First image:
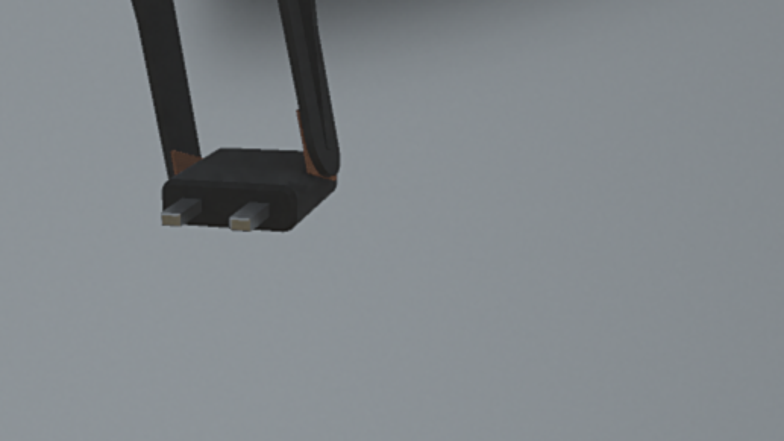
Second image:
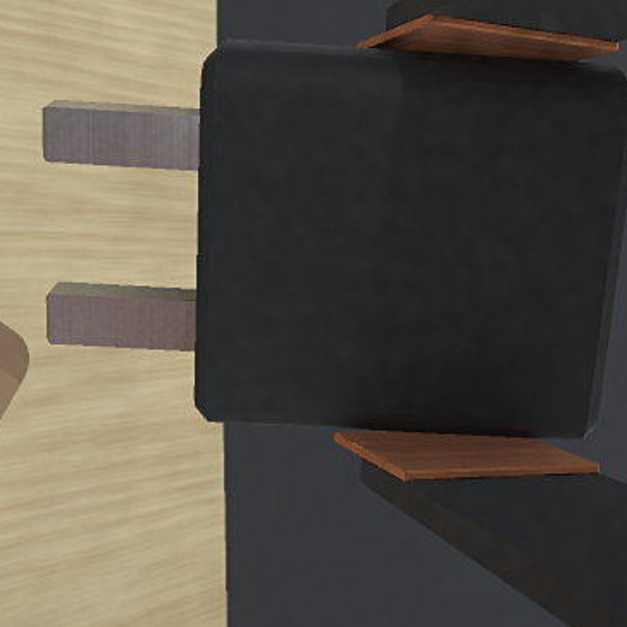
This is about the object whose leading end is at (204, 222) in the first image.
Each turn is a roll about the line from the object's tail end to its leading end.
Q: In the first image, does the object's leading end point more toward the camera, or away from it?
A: toward

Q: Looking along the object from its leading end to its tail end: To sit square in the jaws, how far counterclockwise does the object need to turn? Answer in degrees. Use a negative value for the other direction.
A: 19
